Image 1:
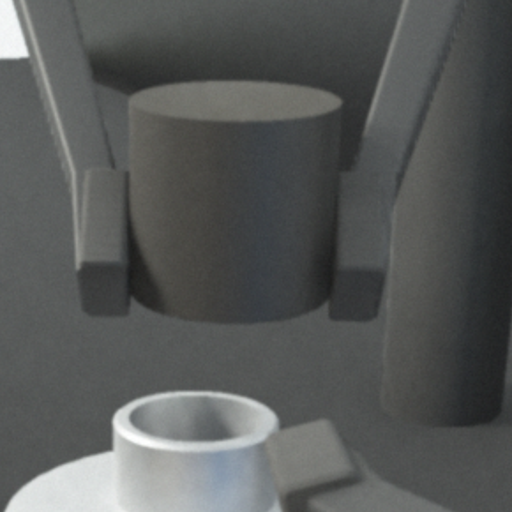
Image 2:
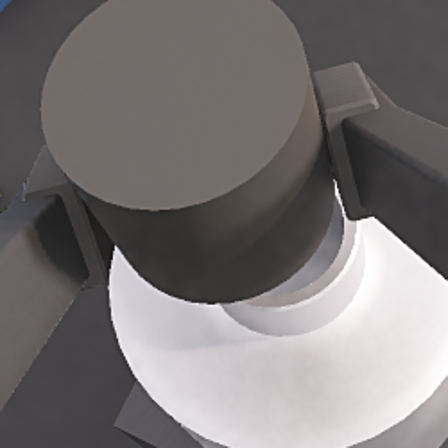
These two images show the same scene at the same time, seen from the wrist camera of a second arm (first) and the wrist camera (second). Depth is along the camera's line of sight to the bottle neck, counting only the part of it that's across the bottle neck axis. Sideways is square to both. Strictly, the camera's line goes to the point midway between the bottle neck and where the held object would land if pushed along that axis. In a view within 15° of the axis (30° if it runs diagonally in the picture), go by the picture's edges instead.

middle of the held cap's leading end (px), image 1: [229, 292]
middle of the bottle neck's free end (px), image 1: [196, 417]
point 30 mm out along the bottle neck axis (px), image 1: [199, 242]
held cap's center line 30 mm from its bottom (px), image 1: [235, 105]
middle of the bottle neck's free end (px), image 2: [273, 228]
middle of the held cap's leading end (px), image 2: [222, 197]
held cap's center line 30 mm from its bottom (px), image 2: [172, 89]
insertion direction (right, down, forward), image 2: [0.20, 0.44, 0.88]
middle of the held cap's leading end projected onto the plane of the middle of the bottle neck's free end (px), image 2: [246, 249]
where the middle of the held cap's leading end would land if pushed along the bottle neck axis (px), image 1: [226, 413]

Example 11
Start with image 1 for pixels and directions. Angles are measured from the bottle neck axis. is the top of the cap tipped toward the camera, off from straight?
yes

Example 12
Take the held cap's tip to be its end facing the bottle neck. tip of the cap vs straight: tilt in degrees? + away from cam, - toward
+2.2°

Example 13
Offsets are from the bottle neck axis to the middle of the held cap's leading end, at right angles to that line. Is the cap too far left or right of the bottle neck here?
right

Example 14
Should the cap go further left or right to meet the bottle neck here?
left

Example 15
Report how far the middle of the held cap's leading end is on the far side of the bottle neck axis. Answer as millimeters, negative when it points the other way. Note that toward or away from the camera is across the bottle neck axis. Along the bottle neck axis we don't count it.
3

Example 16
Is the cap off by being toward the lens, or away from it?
Away from the lens, 3 mm.

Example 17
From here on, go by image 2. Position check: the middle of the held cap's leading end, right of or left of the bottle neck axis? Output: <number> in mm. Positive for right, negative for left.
-5
